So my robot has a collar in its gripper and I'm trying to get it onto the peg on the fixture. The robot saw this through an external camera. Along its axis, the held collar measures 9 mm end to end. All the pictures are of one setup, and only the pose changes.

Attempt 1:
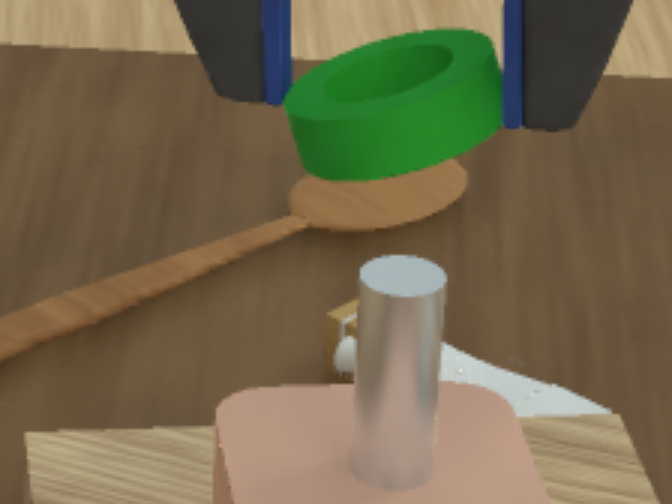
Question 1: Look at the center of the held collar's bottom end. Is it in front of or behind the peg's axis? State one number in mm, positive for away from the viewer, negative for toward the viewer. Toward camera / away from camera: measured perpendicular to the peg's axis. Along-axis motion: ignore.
-6
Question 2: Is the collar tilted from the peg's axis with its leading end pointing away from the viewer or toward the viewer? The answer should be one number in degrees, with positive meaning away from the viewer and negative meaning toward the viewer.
-4
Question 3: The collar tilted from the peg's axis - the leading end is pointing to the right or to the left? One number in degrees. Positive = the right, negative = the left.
19

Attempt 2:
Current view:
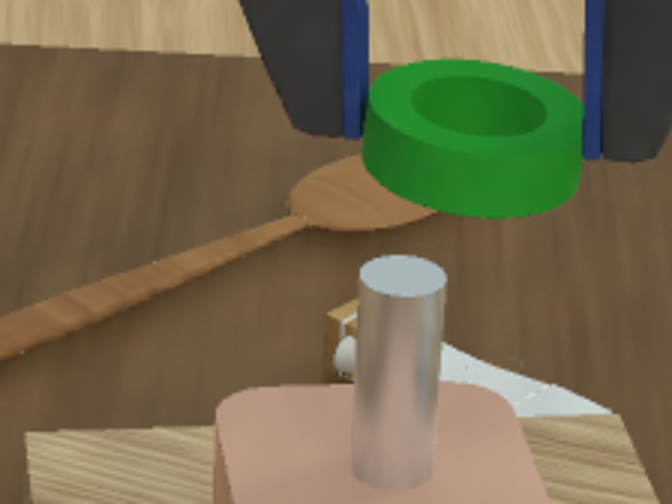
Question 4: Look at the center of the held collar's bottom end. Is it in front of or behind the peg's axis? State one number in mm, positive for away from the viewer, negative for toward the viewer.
-10
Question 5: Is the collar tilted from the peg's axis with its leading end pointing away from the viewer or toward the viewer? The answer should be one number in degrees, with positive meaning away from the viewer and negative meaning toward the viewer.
0
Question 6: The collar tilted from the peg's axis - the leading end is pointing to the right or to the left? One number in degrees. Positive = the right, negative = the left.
-3

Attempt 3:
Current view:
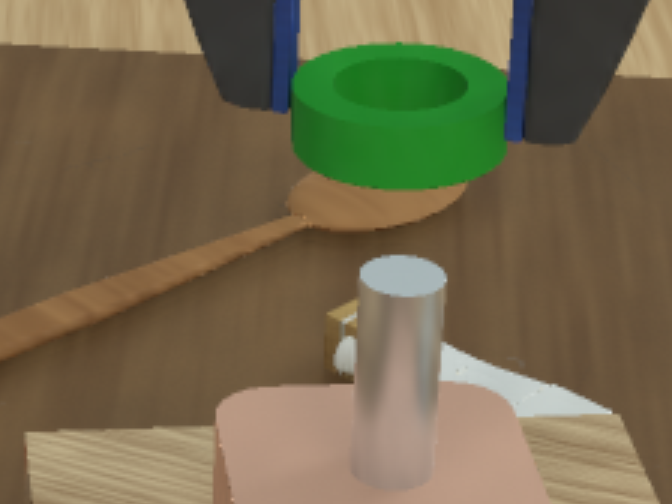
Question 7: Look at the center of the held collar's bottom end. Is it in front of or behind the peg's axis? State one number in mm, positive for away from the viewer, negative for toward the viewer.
-4
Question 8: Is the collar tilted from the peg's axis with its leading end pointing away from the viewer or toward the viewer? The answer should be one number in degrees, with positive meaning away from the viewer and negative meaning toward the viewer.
-1
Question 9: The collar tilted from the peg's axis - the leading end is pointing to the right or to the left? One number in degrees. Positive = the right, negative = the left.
2

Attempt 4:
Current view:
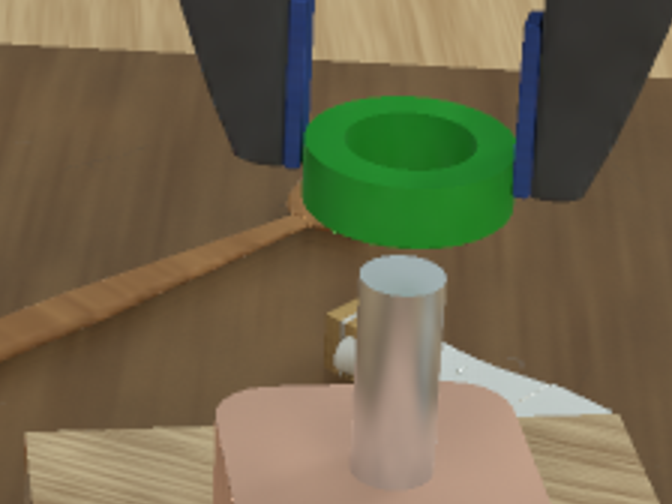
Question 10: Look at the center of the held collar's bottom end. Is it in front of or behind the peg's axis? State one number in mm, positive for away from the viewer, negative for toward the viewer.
0
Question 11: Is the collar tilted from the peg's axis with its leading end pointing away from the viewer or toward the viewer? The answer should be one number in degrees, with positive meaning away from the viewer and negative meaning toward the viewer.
0
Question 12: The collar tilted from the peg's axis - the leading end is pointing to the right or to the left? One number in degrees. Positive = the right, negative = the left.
0

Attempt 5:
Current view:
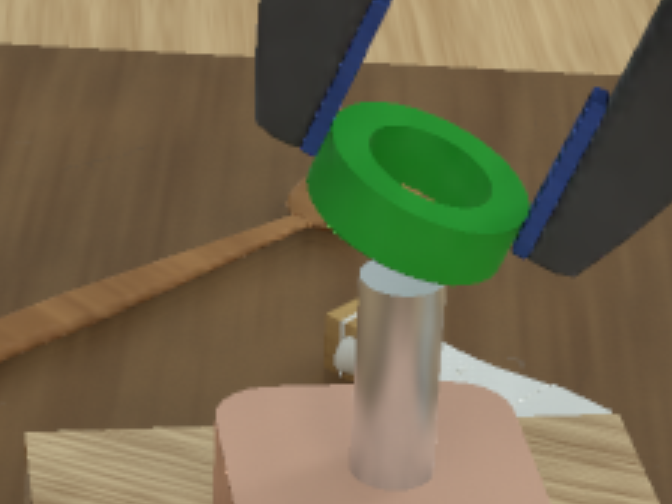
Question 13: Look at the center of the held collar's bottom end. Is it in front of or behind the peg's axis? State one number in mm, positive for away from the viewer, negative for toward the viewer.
-3
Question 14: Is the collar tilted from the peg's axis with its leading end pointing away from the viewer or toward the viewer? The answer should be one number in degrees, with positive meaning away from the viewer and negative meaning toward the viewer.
4
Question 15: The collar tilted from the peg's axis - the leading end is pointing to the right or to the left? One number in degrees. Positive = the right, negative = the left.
-21

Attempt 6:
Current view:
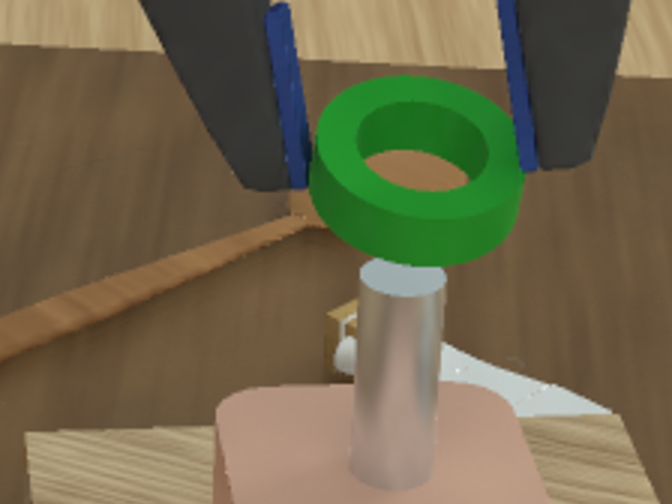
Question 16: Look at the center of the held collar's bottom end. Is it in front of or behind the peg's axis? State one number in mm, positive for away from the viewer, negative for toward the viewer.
2
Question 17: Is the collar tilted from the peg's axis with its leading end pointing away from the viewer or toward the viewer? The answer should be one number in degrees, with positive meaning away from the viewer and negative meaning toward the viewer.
16
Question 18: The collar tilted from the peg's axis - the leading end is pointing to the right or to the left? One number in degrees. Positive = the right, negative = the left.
-5

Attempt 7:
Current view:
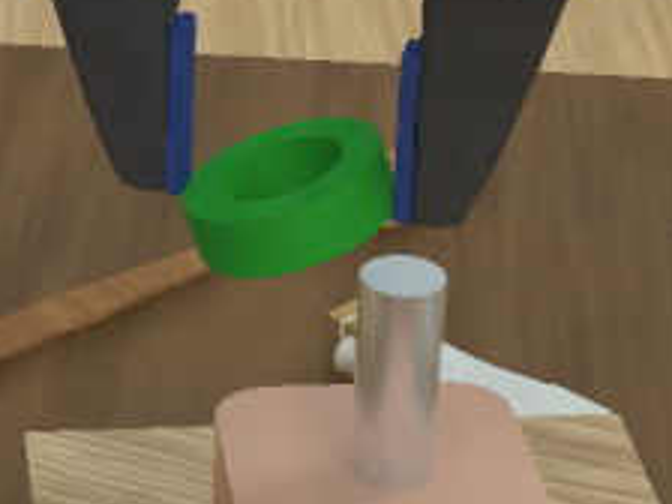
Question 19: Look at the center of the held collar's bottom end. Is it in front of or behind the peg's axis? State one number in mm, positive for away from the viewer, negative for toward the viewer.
3
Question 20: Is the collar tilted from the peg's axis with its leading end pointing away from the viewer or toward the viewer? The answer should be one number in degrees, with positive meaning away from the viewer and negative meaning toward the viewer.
-1
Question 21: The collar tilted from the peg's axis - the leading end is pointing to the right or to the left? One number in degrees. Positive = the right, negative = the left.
20

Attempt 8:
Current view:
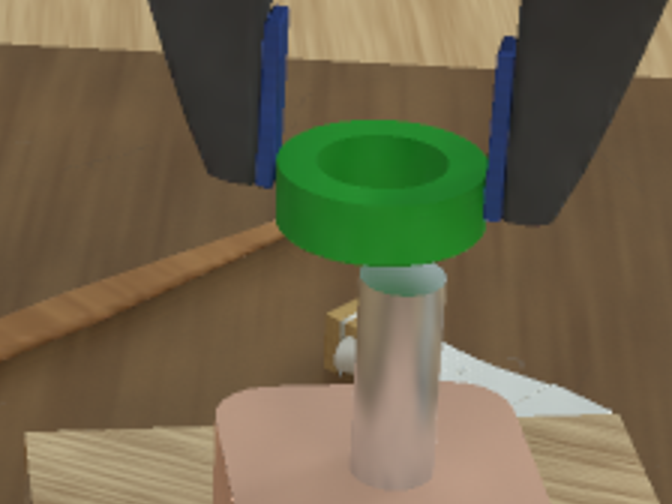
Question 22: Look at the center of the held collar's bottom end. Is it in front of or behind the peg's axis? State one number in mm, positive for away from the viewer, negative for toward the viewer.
1
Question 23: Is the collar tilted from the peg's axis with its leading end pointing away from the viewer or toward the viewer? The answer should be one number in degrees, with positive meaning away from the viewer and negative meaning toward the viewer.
-2
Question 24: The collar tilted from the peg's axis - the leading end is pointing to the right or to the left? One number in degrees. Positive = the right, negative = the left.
1
